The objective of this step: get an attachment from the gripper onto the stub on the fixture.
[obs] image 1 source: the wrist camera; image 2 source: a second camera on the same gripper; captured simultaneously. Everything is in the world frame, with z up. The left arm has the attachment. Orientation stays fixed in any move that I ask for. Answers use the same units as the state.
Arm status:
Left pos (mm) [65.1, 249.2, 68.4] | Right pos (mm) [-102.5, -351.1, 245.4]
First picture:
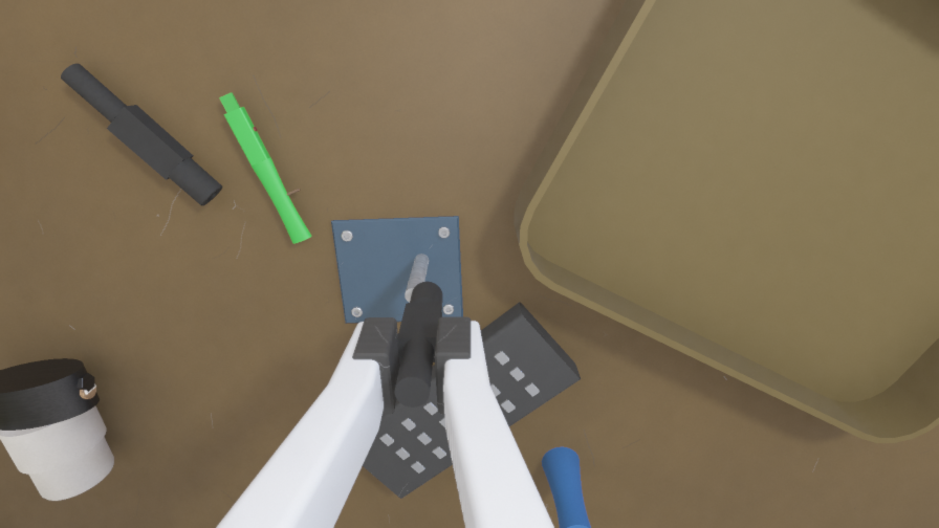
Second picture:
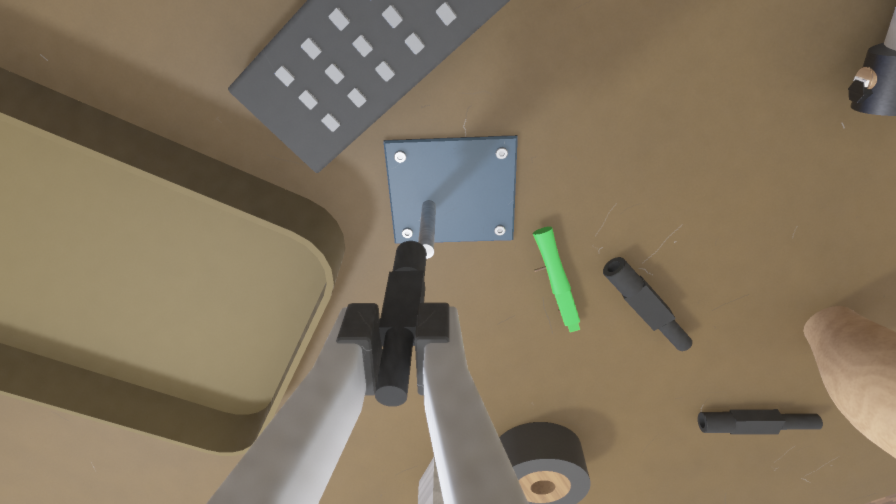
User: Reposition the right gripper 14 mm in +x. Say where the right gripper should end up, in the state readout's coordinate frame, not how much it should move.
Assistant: [-88.5, -351.1, 245.4]
